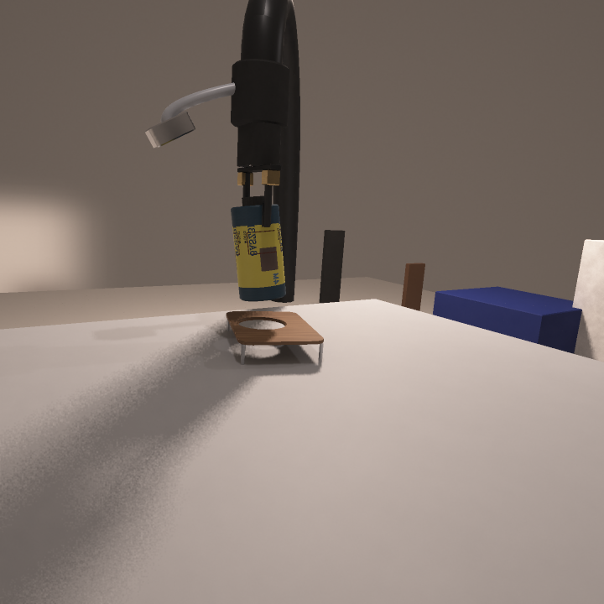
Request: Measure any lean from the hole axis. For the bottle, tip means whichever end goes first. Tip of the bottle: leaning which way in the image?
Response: Right
